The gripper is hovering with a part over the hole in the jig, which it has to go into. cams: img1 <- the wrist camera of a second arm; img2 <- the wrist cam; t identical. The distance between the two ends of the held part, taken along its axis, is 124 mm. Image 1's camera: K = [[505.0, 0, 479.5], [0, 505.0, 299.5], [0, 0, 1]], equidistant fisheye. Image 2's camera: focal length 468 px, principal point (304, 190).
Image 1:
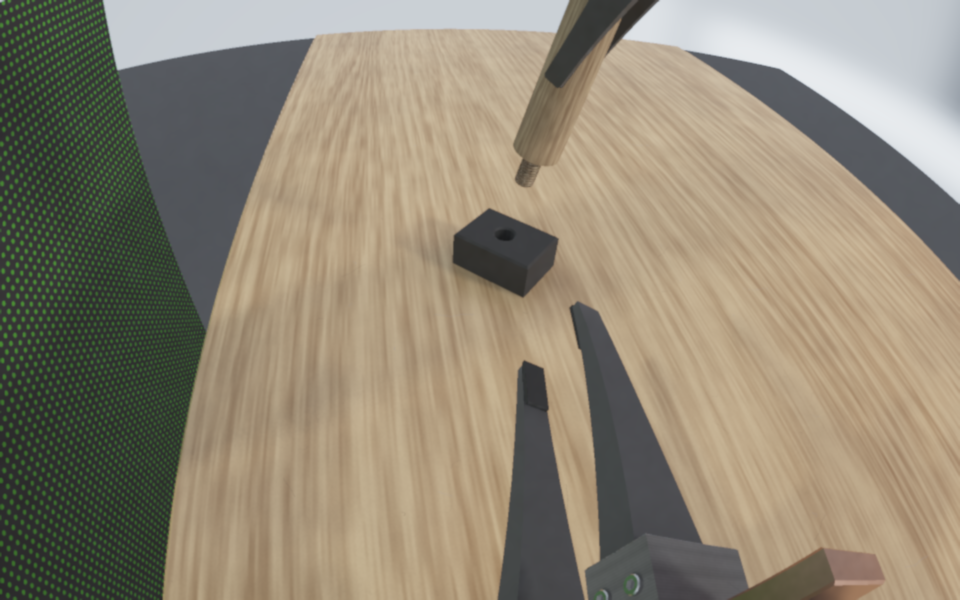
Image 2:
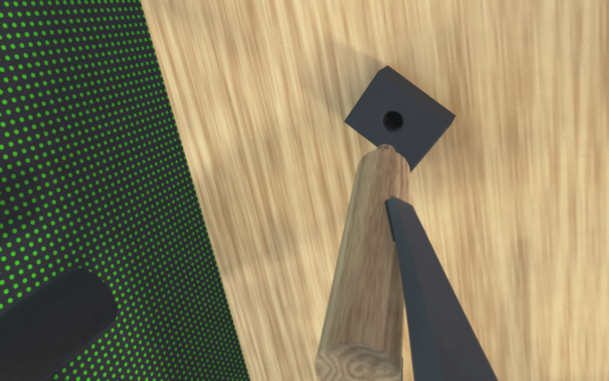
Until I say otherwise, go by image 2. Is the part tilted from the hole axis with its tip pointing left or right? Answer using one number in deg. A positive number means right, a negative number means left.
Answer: -11

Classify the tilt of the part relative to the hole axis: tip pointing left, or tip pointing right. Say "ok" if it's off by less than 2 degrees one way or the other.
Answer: left

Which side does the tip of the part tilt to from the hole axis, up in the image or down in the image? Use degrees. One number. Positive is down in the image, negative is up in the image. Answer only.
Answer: -7

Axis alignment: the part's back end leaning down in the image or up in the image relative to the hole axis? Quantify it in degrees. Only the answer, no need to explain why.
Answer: down, 7 degrees

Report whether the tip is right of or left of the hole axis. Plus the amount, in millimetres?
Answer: right, 6.1 mm

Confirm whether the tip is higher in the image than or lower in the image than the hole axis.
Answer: lower

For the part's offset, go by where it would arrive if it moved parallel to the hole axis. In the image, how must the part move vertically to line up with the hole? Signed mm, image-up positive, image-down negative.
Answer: +5.7 mm
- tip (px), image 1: (523, 181)
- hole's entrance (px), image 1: (504, 233)
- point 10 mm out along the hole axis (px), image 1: (506, 218)
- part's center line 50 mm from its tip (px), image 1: (558, 97)
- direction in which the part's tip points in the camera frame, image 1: [-0.25, 0.60, 0.76]
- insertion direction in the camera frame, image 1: [-0.06, 0.72, 0.69]
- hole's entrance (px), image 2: (392, 121)
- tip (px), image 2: (385, 153)
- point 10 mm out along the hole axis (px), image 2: (387, 126)
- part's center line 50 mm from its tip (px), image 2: (378, 210)
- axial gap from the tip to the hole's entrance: 36.8 mm
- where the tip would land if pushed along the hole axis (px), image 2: (402, 133)
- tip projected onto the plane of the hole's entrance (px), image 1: (515, 240)
